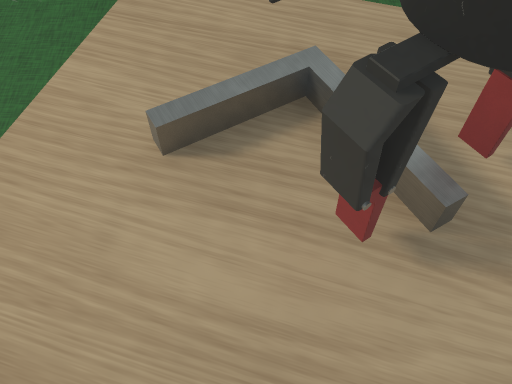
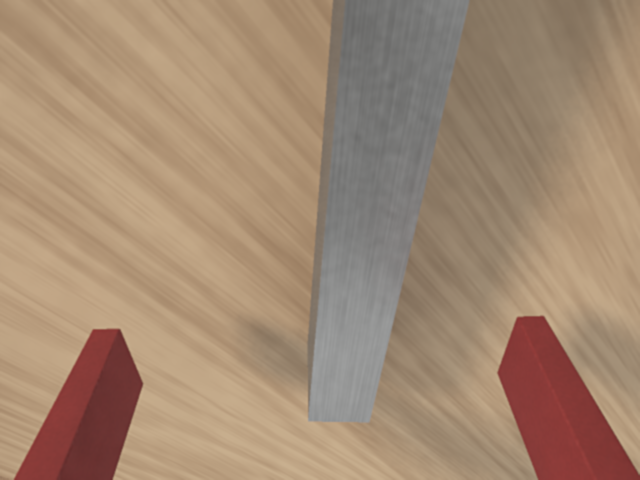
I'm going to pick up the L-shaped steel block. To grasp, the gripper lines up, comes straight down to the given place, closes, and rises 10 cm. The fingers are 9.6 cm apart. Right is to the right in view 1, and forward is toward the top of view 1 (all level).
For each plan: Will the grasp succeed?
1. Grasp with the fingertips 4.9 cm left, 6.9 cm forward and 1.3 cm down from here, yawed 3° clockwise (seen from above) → Yes
